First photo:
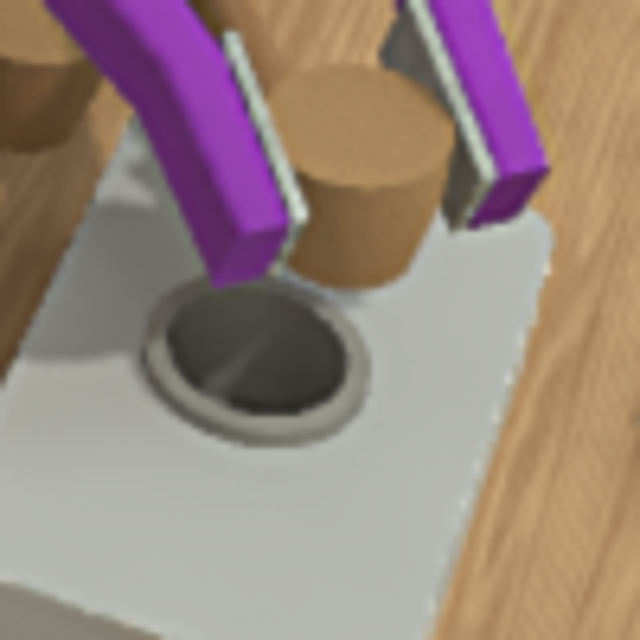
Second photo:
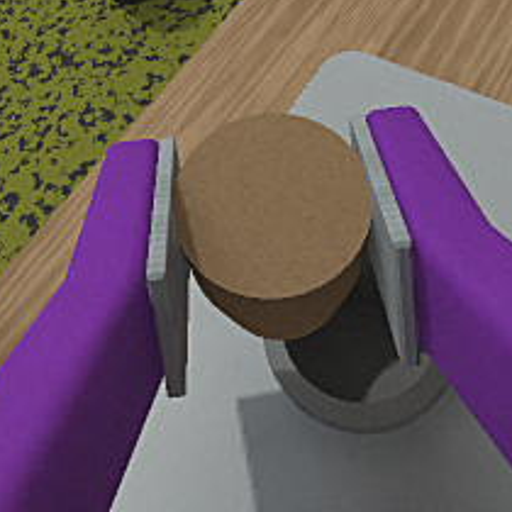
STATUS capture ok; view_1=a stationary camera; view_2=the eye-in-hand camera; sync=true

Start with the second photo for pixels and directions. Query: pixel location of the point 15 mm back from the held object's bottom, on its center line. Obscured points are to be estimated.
[274, 228]
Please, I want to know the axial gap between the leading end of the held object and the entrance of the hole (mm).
19.8
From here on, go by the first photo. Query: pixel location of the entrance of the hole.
[257, 351]
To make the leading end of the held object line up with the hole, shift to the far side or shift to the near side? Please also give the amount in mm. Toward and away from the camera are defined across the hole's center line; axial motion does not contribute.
6.4 mm to the near side
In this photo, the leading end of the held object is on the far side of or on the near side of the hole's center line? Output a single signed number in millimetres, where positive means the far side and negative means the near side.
6.4
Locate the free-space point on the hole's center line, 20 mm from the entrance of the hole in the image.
[277, 257]
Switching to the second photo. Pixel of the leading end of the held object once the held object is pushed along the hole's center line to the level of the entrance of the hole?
[294, 328]
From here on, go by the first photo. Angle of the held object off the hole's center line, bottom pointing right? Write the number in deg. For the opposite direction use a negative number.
5
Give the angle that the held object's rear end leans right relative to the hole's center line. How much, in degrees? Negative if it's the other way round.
-5
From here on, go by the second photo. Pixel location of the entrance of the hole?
[358, 316]
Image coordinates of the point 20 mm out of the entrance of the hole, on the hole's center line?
[349, 259]
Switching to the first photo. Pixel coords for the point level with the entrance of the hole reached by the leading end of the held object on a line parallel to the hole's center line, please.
[325, 338]
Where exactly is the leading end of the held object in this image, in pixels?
[345, 245]
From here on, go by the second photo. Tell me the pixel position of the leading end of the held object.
[280, 273]
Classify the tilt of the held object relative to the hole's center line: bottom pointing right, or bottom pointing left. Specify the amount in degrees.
4° left
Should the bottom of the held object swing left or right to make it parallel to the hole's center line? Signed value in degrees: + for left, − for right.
-4
